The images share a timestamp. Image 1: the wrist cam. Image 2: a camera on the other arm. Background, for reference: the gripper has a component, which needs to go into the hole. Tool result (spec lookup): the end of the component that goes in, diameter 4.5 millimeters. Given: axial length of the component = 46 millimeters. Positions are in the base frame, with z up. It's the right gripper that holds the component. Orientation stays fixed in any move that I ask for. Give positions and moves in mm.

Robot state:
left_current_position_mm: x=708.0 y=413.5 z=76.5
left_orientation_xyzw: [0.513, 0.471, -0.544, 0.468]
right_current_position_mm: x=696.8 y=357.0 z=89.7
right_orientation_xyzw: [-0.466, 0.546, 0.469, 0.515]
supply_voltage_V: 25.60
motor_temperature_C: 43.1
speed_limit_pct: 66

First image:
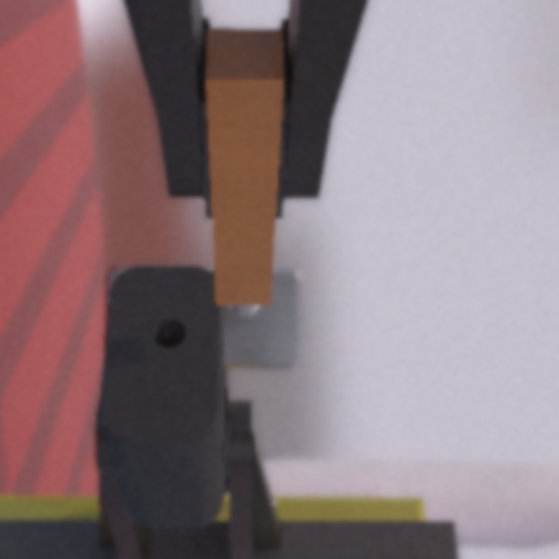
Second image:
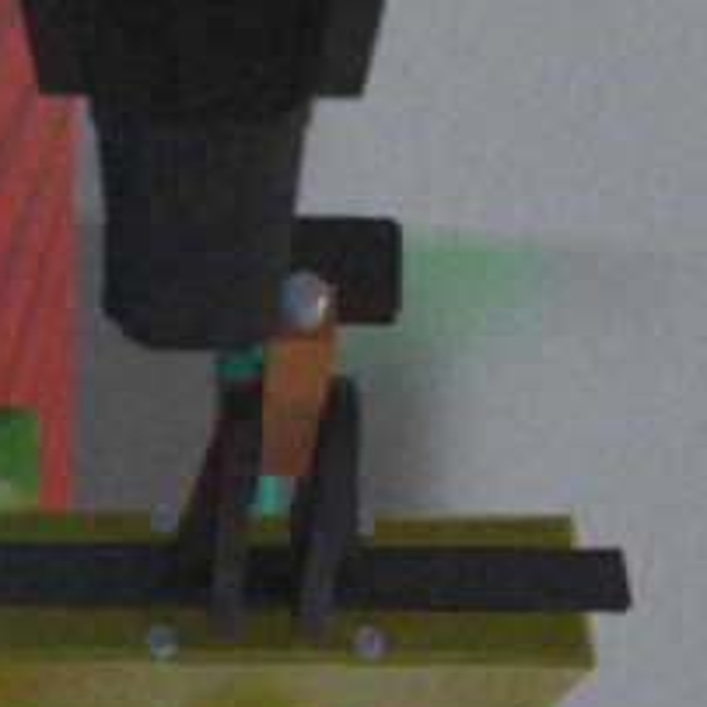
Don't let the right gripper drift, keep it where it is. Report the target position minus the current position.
x=0.0 y=0.0 z=0.0
